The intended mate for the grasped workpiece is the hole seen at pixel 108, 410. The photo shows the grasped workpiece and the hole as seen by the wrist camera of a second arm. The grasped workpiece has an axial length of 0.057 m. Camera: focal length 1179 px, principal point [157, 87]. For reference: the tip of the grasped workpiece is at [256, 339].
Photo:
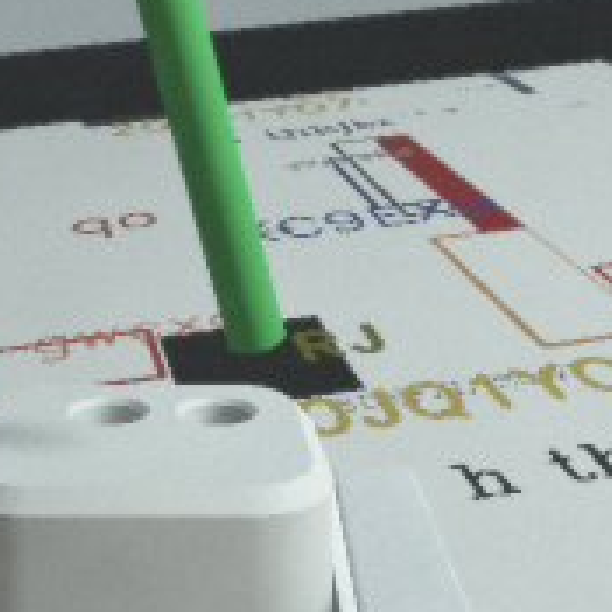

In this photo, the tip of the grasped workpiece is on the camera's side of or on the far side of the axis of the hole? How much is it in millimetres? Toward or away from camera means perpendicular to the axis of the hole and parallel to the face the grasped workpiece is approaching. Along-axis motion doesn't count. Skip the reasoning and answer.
camera's side, 11.4 mm

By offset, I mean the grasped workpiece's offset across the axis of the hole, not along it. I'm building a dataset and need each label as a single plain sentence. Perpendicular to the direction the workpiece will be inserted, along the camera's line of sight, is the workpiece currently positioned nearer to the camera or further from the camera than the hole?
It is positioned nearer to the camera.

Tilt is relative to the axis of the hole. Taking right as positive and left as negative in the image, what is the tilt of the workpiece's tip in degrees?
14°

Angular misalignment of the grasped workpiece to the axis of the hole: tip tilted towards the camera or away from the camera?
away

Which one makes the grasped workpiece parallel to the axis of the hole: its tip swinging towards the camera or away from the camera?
towards
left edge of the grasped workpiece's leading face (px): [228, 345]
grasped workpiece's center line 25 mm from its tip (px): [177, 35]
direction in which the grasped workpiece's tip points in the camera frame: [0.25, 0.94, 0.22]
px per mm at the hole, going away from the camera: 3.9
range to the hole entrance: 10.9 cm
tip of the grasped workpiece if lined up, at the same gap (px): [108, 301]
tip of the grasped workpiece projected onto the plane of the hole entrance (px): [256, 460]
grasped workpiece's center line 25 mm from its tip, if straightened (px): [258, 19]
